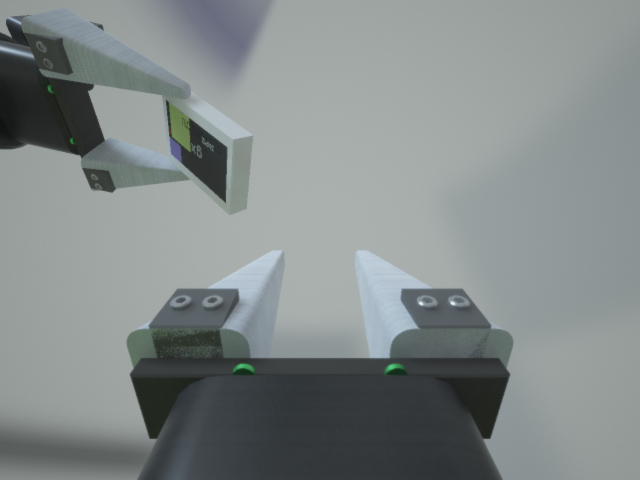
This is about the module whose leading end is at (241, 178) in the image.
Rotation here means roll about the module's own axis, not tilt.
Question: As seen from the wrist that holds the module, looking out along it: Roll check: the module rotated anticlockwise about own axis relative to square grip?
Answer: Yes
